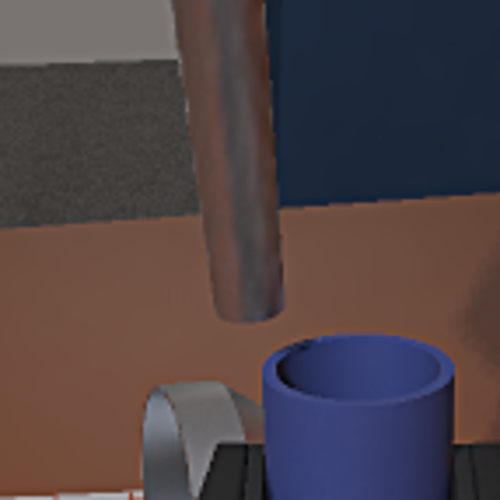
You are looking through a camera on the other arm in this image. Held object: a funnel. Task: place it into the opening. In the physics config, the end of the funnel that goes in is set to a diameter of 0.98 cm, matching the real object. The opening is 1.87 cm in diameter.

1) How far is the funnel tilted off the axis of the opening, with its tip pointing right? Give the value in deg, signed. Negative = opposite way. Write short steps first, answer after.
Tip at (250, 307)
30 mm back along its center line: (221, 37)
If it were straight, that would be at (238, 30)
The difference has a component of 16.1 px left
At about 9.87 px/mm, that's 16.1 / 9.87 = 1.6 mm
Its tail end leans asin(1.6 / 30) = 3° that way, so its tip points right
=> 3

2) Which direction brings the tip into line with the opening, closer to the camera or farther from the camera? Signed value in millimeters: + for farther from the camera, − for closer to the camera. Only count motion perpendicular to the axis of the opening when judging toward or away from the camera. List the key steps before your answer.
Tip at (250, 307), opening at (358, 367)
Gap along the axis ≈ 7.5 mm
Pushed straight in, it lands at (252, 371)
Its miss has a component of 0.7 px closer to the camera
Scale that way ≈ 3.35 px/mm
Offset = 0.7 / 3.35 = 0.2 mm
=> 0.2

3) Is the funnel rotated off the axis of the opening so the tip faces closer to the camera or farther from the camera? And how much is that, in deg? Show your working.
Tip at (250, 307)
30 mm back along its center line: (221, 37)
If it were straight, that would be at (238, 30)
The difference has a component of 5.6 px closer to the camera
At about 1.97 px/mm, that's 5.6 / 1.97 = 2.8 mm
Its tail end leans asin(2.8 / 30) = 5° that way, so its tip points farther from the camera
=> Farther, 5°

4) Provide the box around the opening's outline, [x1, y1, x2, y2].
[275, 338, 441, 400]

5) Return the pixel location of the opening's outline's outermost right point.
(440, 366)

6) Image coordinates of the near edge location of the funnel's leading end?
(249, 323)

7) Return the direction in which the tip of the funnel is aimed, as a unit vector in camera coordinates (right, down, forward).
[0.06, 0.84, 0.54]

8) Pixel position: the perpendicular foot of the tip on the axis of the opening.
(357, 304)

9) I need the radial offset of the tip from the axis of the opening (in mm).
11.9 mm
